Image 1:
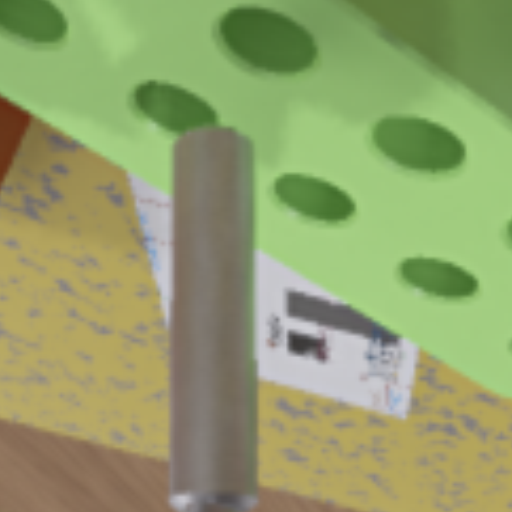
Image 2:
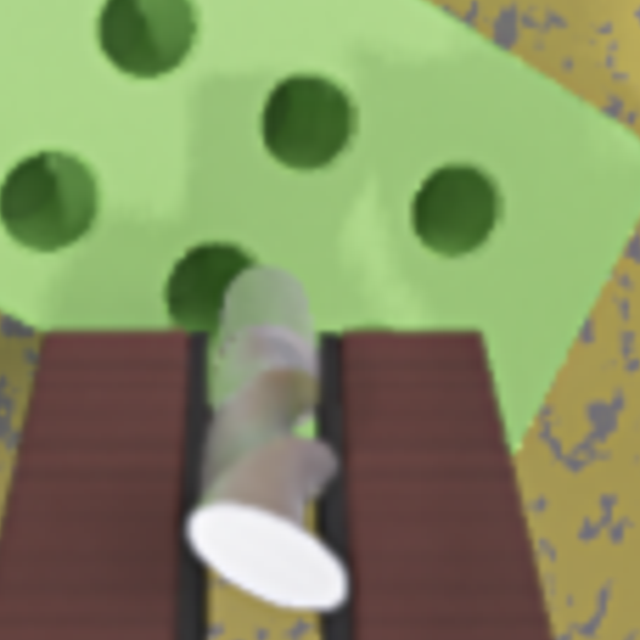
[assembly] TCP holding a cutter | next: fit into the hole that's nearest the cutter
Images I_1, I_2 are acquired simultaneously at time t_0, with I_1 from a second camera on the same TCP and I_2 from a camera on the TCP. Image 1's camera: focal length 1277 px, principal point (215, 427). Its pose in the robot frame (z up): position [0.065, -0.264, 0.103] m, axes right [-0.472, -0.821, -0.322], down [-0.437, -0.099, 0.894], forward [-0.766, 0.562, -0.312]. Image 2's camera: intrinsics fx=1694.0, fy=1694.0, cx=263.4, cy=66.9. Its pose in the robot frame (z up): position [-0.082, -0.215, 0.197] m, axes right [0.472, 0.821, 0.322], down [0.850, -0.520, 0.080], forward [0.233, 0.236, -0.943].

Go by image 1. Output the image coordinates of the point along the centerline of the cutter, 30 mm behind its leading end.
(213, 425)
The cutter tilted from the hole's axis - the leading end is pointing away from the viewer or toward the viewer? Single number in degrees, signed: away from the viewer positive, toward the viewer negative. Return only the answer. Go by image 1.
-0.7
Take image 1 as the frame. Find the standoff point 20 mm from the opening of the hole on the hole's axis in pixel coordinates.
(203, 207)
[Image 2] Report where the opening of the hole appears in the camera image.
(215, 292)
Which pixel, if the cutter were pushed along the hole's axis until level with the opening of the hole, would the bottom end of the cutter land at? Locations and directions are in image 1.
(250, 47)
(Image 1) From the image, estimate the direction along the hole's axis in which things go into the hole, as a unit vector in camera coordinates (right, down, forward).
[0.32, -0.89, 0.31]
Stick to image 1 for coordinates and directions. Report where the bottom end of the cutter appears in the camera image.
(213, 141)
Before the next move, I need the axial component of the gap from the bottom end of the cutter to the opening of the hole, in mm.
11.9 mm
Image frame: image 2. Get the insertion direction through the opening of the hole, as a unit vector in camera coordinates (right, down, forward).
[-0.32, -0.08, 0.94]
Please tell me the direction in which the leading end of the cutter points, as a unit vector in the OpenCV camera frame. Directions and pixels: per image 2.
[0.00, -0.01, 1.00]
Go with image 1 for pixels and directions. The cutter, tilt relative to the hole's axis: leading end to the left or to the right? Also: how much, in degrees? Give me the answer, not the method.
left, 19.2°
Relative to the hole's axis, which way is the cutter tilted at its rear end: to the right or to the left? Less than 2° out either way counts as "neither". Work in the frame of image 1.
right
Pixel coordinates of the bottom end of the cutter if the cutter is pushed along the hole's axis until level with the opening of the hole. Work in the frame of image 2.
(230, 282)
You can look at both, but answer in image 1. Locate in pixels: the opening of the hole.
(266, 46)
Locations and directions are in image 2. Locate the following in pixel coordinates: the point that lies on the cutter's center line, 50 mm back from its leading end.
(267, 411)
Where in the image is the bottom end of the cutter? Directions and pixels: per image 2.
(266, 306)
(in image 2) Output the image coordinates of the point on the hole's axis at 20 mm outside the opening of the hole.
(276, 335)
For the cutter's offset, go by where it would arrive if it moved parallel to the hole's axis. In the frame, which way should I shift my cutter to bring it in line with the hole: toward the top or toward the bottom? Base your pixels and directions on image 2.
bottom
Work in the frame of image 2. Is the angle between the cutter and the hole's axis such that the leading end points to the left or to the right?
right
